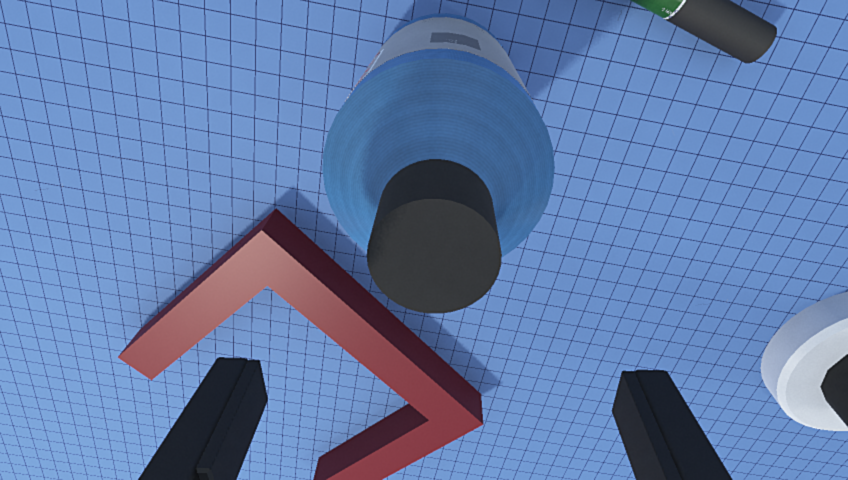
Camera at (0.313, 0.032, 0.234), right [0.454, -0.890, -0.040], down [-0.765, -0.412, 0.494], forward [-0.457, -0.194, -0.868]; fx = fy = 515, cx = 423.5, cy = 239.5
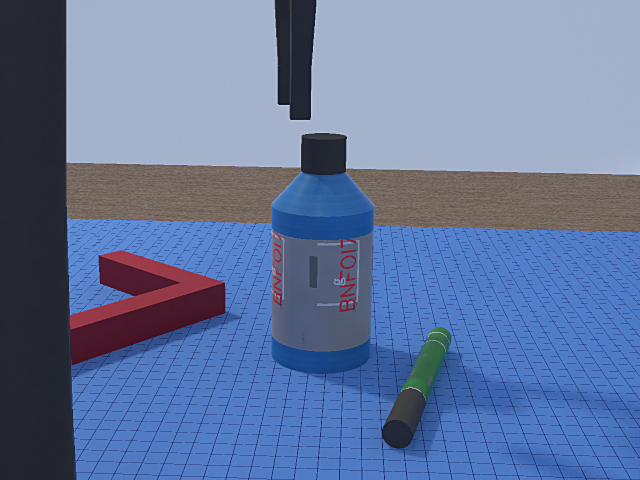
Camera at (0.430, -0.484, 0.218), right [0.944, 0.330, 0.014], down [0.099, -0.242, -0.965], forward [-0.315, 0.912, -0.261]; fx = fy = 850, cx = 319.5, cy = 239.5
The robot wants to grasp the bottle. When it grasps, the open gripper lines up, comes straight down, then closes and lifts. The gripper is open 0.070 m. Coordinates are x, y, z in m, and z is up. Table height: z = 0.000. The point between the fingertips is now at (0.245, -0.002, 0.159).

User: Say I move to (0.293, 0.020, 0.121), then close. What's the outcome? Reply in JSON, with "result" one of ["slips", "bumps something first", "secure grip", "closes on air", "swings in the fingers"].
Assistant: {"result": "closes on air"}

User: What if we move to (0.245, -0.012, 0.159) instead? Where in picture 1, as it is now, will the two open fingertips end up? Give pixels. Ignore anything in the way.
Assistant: (310, 396) and (656, 407)

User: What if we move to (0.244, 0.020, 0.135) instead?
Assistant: (208, 273) and (507, 280)
